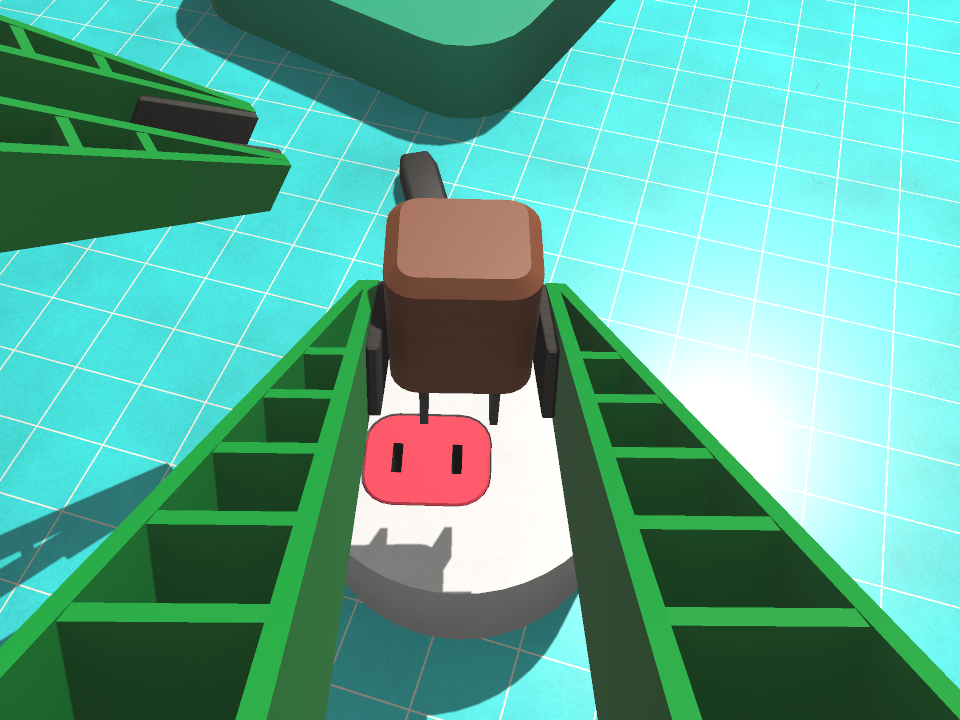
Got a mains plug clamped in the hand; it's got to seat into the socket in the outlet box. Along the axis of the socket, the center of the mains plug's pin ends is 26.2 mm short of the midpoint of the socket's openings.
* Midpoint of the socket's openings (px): (427, 458)
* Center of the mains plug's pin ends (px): (458, 411)
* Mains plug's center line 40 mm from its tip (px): (463, 265)
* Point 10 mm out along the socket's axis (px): (425, 434)
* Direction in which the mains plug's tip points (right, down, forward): [-0.03, 0.60, 0.80]
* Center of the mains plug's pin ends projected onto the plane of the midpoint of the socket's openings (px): (460, 476)

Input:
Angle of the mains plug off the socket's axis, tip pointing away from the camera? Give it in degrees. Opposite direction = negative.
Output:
-1.8

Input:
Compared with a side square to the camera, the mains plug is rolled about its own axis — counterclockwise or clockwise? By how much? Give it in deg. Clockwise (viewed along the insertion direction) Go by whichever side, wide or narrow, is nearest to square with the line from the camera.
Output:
Counterclockwise, 1.1°

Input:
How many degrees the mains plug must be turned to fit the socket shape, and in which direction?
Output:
1.8° clockwise

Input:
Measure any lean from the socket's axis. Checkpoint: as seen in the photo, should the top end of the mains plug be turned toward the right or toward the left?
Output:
left

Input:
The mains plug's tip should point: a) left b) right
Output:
b

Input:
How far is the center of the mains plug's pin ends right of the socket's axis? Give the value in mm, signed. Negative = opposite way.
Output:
7

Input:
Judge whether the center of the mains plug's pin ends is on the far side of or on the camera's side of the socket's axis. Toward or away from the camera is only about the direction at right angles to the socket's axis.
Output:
Camera's side

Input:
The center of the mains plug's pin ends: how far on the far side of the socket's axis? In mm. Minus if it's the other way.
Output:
-5
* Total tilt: 2.6°
